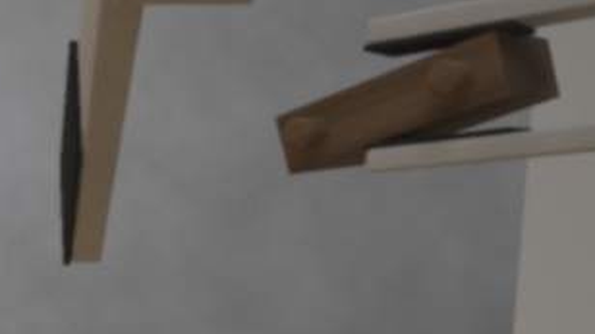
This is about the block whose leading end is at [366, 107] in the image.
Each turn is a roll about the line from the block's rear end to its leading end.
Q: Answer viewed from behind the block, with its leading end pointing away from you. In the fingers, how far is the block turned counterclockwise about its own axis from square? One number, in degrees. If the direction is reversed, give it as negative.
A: -13

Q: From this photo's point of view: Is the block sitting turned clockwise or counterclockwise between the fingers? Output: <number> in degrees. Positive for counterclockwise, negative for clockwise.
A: 13
